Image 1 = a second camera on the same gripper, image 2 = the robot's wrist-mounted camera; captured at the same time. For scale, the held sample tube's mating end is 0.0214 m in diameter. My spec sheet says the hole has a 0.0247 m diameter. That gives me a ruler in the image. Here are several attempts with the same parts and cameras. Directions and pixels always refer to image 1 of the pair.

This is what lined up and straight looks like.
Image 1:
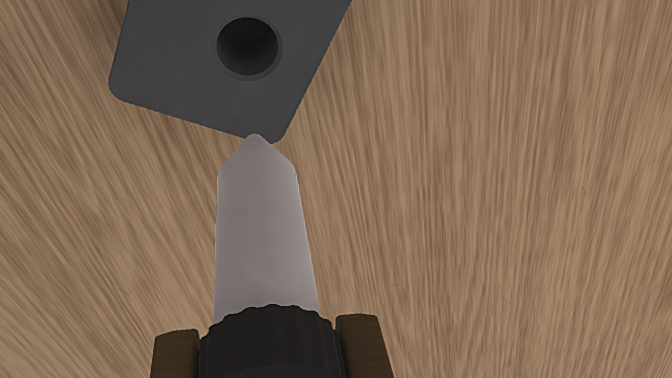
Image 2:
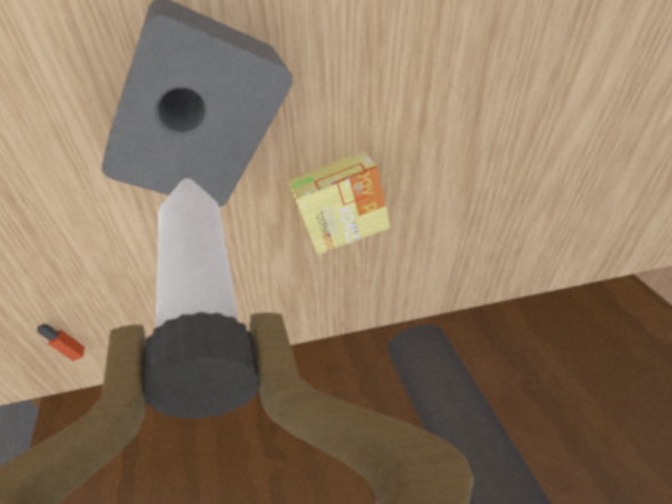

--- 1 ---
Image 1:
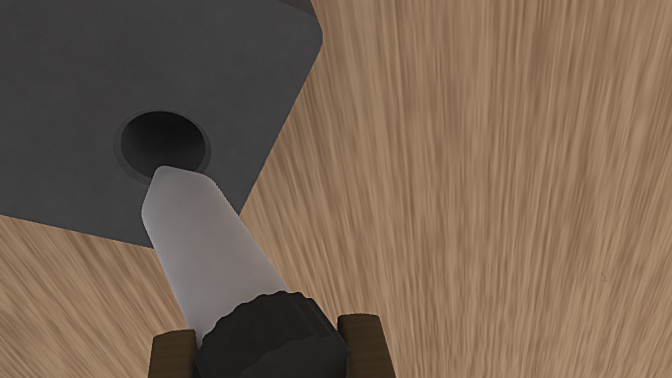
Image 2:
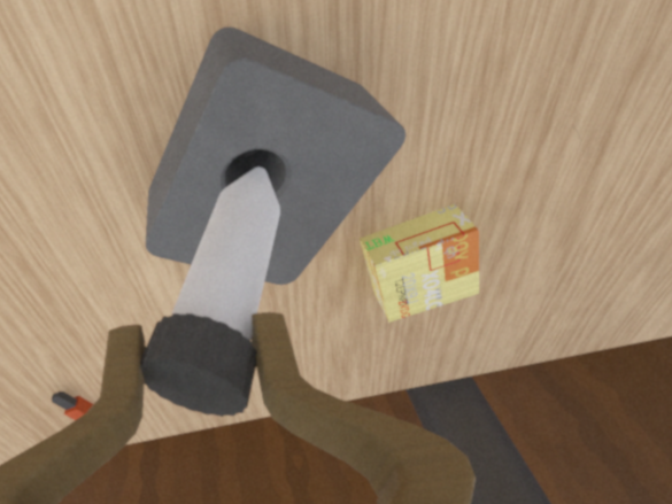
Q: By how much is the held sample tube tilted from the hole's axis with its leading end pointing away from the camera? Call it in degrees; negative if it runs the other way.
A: 11
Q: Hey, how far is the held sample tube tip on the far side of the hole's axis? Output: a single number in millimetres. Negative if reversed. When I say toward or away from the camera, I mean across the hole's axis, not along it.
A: 5.3
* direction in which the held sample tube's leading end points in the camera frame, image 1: [-0.45, -0.47, 0.76]
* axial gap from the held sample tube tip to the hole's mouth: 4.0 mm
